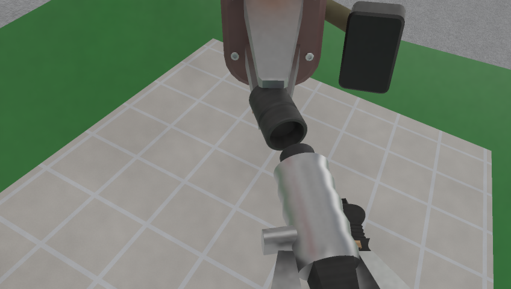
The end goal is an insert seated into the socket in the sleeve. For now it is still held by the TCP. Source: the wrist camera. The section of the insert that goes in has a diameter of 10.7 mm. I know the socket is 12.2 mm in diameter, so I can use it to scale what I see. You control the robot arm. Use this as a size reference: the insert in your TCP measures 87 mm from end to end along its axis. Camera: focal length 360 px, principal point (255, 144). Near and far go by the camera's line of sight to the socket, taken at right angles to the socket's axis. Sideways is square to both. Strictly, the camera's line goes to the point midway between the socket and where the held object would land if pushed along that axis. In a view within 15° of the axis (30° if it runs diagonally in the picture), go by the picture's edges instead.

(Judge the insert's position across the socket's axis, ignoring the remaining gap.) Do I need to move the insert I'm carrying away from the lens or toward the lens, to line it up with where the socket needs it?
I need to move it away from the lens.
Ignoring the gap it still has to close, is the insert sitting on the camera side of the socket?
Yes
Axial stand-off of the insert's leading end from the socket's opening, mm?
12.1 mm
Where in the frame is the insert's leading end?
(296, 154)
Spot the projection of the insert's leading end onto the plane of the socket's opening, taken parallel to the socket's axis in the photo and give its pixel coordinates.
(283, 128)
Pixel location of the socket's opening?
(287, 135)
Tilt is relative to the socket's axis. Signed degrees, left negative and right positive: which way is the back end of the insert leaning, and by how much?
-9°
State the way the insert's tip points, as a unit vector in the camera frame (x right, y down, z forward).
[-0.15, -0.76, 0.64]
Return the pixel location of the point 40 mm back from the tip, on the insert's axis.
(333, 285)
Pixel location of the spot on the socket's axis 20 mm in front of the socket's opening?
(309, 179)
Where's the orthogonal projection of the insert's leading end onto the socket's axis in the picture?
(299, 160)
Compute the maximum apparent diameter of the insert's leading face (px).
33 px
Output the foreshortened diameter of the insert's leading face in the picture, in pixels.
20 px
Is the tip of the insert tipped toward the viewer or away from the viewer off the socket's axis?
Toward
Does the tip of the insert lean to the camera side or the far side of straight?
It leans to the camera side, by 2°.
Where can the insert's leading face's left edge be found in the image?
(280, 159)
